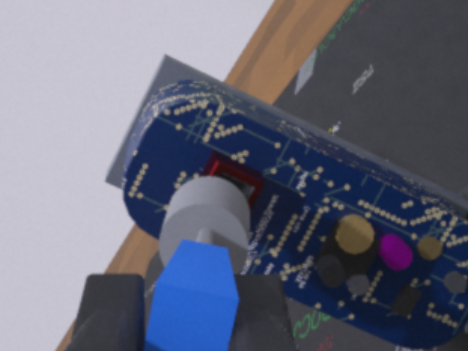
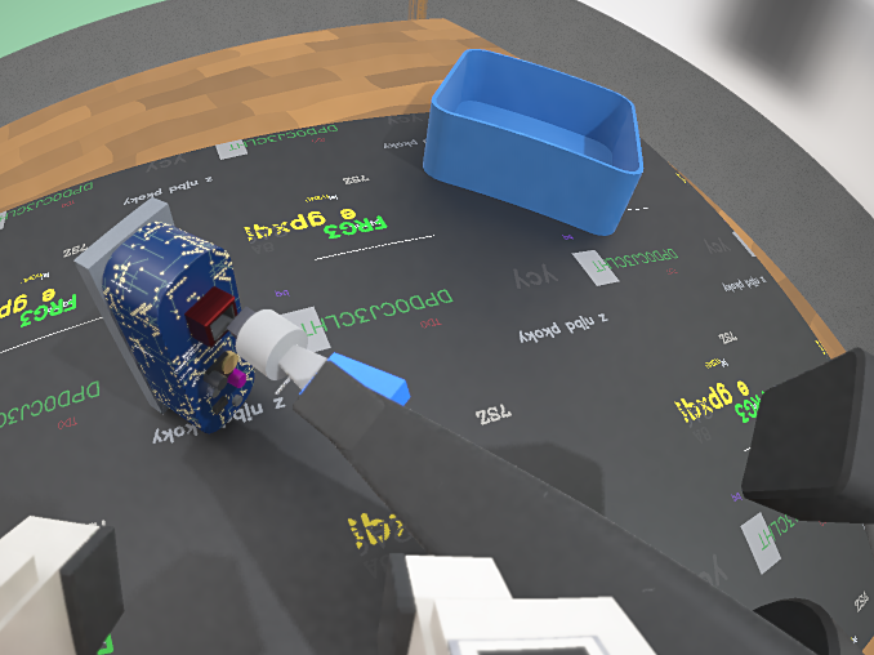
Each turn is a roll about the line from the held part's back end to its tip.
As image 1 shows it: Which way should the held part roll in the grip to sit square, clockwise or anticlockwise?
Anticlockwise
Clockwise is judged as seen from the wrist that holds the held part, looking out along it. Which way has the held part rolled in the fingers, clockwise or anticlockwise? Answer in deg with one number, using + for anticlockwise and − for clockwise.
-10
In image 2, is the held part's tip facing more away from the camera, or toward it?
Away
